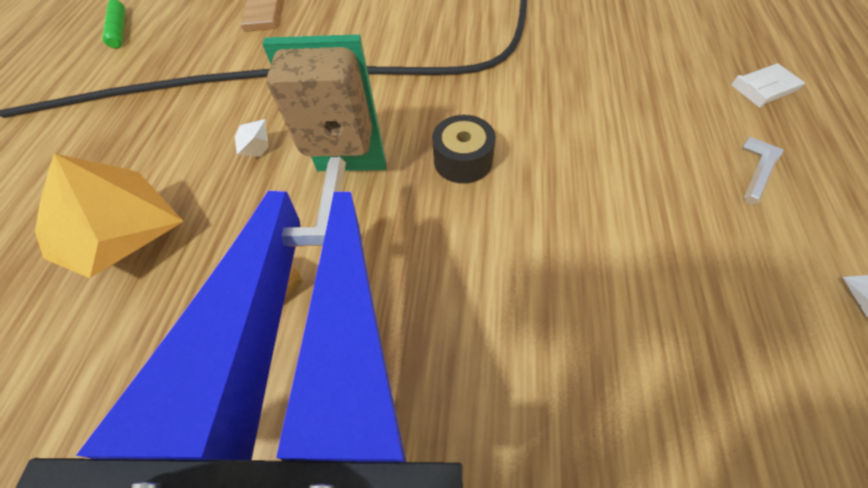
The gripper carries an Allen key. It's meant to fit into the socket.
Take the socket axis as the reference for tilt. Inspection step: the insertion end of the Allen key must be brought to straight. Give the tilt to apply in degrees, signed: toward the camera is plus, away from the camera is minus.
6°

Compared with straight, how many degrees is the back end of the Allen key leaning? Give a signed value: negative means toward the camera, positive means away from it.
-6°

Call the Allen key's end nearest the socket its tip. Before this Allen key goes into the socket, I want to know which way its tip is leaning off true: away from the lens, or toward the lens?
Away from the lens

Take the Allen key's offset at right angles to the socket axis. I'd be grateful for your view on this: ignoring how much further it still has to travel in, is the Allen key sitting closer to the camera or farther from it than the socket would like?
closer

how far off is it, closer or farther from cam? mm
closer, 2 mm

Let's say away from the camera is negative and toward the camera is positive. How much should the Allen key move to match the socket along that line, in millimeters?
-2 mm

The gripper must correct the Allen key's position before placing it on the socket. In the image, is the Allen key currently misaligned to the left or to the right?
To the right
